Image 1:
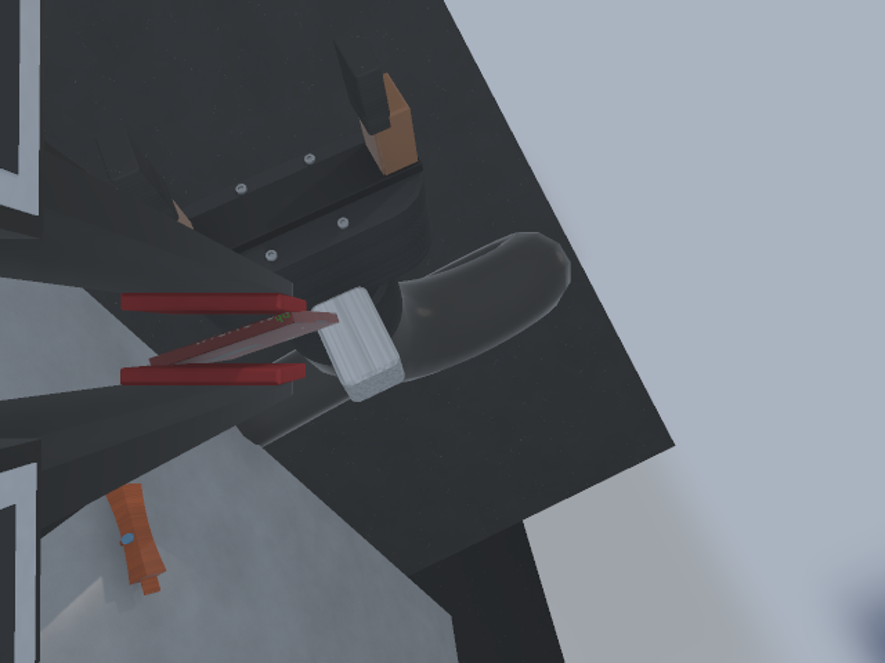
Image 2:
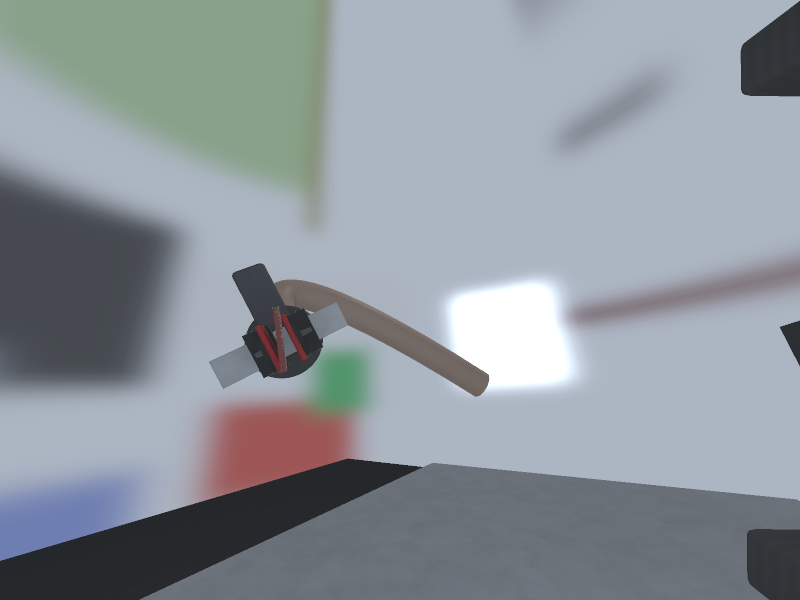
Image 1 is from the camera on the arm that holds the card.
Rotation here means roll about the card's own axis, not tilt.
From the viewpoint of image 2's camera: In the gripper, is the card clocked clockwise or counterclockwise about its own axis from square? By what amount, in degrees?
19° clockwise

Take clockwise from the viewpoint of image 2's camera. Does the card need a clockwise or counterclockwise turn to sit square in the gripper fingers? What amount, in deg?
19° counterclockwise
